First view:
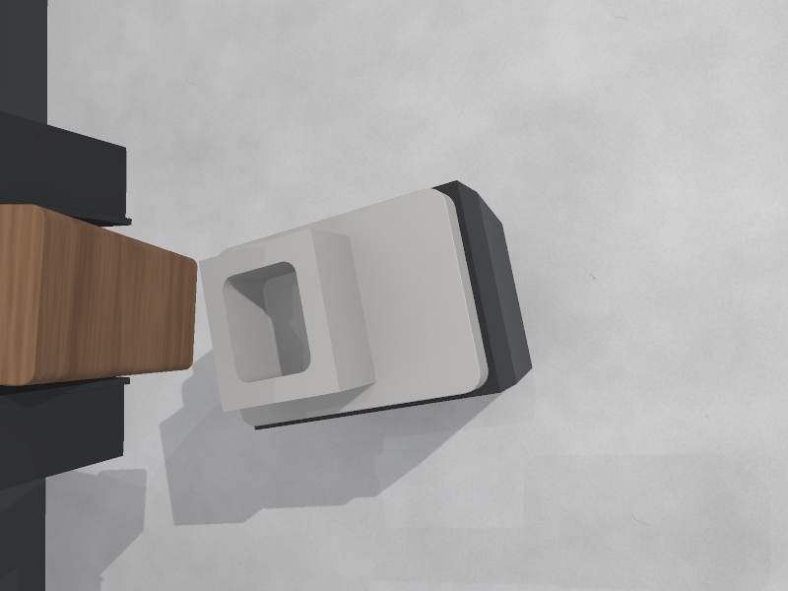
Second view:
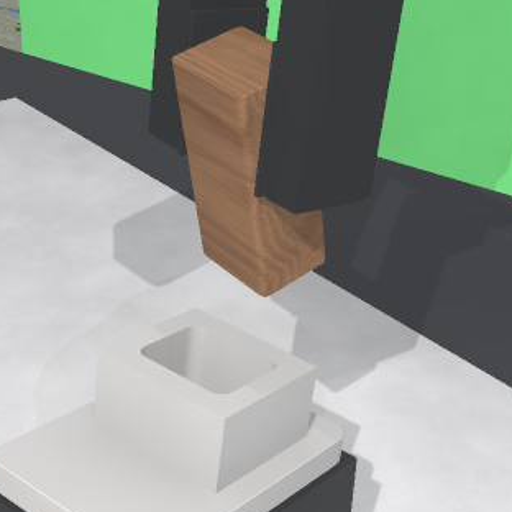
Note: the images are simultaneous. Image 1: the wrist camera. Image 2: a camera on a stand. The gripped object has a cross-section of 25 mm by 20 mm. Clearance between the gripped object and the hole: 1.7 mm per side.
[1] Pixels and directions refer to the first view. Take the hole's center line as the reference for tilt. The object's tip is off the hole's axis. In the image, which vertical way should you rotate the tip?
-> Up
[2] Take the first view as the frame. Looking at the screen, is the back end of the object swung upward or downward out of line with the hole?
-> upward
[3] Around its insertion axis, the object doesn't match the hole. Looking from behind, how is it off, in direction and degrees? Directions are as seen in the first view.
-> Clockwise by 12.1°
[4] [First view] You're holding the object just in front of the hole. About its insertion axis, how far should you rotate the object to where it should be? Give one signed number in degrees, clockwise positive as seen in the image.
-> -12.1°
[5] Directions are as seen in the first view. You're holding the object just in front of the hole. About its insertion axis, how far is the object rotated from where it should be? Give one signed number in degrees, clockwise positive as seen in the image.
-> +12.1°
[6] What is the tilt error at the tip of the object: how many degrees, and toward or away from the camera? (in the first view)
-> 19.1° away from the camera
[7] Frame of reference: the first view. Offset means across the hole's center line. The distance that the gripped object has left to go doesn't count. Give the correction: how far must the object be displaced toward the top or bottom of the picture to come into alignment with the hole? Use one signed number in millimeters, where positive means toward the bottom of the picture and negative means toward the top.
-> +3.2 mm
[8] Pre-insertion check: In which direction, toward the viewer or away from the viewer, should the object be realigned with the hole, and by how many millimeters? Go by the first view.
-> Toward the viewer, 11.2 mm
